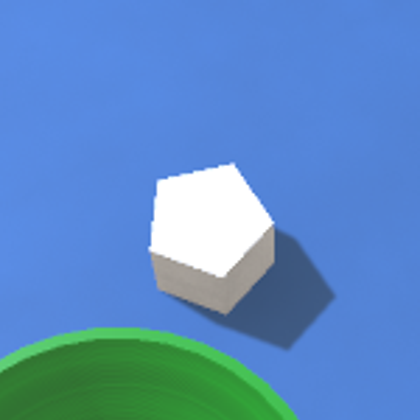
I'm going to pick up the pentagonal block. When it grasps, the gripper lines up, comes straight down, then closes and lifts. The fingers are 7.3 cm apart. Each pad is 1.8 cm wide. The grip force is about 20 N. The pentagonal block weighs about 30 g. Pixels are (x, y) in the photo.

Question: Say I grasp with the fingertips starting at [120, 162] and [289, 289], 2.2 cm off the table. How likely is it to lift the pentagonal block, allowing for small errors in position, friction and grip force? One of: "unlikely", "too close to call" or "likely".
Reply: likely
